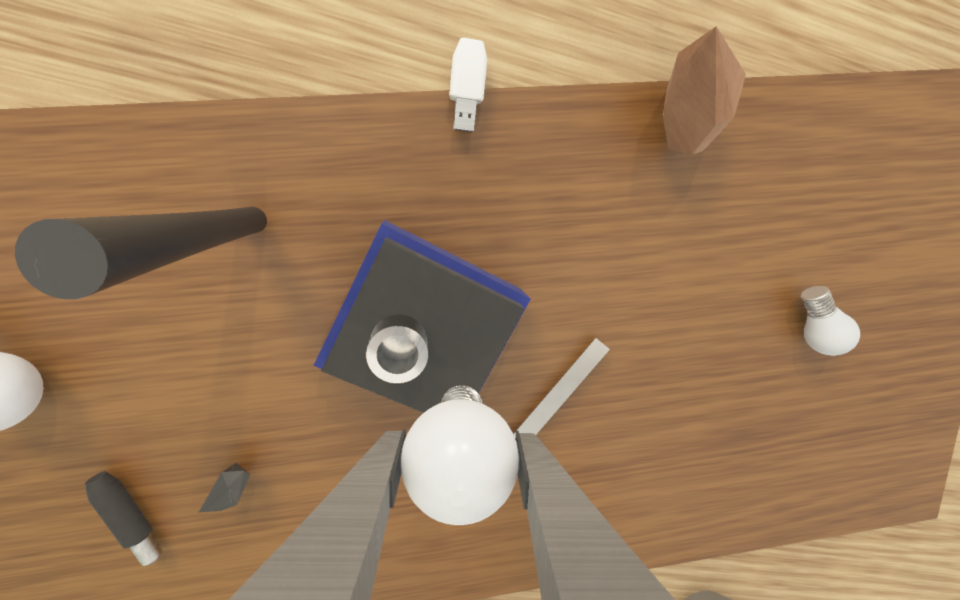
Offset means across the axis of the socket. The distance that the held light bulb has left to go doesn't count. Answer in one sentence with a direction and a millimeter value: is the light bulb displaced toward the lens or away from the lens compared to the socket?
It is displaced 12.3 mm away from the lens.
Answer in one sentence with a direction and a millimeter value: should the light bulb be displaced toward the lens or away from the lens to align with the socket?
It should be displaced 12.3 mm toward the lens.
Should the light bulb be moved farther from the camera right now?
No
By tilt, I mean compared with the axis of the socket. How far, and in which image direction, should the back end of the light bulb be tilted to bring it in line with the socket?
6° to the right
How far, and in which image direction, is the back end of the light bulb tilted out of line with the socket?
6° to the left
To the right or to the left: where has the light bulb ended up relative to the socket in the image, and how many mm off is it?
To the right, 21.4 mm
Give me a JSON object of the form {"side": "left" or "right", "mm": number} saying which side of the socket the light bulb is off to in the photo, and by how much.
{"side": "right", "mm": 21.4}
